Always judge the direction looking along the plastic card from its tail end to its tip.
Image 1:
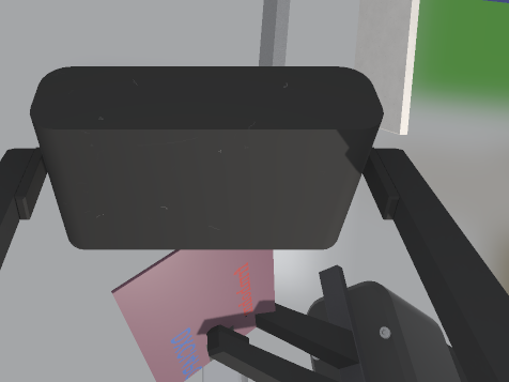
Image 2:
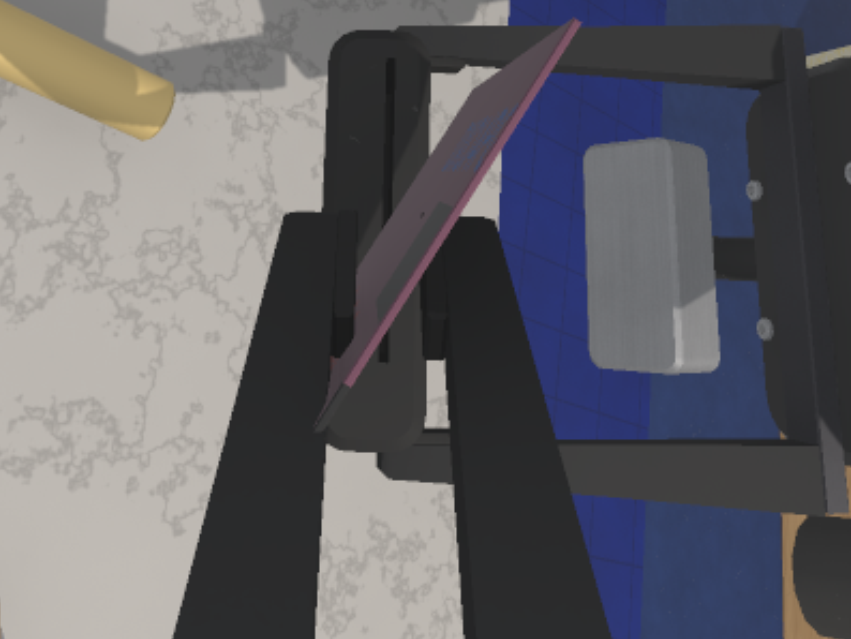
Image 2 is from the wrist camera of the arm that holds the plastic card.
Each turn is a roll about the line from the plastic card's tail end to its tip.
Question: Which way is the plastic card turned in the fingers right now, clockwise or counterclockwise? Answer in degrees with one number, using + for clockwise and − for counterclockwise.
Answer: 32
